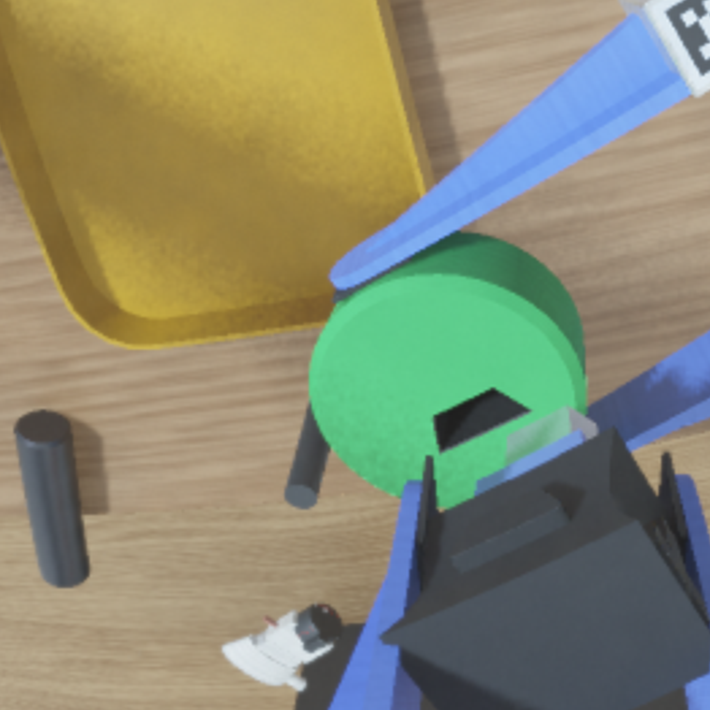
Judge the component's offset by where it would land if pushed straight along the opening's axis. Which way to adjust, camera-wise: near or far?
Far.

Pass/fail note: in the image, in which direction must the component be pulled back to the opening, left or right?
Left

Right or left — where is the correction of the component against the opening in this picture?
Left

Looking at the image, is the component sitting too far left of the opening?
No

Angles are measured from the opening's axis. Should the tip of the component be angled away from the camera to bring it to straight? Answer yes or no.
no
